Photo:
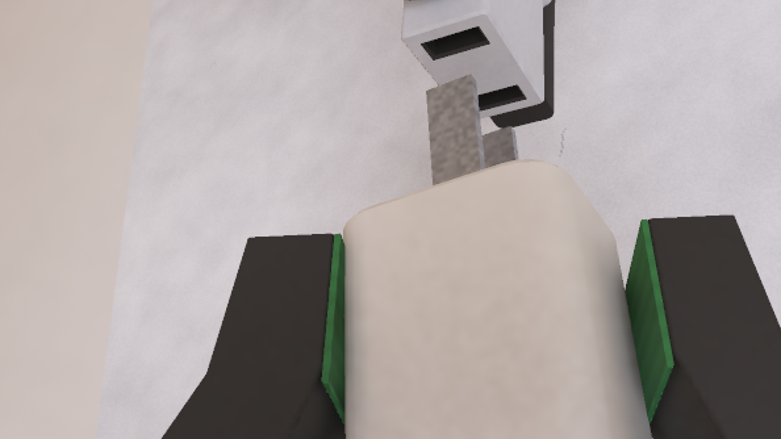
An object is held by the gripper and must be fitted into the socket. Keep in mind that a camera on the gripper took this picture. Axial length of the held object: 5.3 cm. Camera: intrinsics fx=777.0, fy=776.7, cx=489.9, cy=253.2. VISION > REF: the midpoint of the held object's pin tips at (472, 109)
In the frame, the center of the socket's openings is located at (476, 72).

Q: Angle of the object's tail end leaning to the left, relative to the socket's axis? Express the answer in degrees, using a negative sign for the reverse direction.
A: -6.3
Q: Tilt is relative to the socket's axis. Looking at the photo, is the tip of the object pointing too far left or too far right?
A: It's pointing too far left.
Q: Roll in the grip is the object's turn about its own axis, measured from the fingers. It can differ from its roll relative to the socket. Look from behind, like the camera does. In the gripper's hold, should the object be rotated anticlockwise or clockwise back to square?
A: It should be rotated clockwise by 23.1 degrees.
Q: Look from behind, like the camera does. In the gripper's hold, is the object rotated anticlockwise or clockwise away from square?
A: It's rotated anticlockwise by 23.1 degrees.
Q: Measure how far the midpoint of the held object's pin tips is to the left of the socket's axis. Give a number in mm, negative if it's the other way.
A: 0
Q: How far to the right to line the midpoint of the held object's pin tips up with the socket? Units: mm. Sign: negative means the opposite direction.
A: 0
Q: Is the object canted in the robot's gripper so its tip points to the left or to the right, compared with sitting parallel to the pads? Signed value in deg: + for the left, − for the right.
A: +3.0
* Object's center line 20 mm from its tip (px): (486, 243)
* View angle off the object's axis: 53.4 degrees
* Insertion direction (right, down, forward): [0.02, -0.90, 0.43]
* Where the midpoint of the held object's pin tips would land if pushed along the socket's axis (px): (473, 71)
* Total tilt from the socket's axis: 6.3 degrees
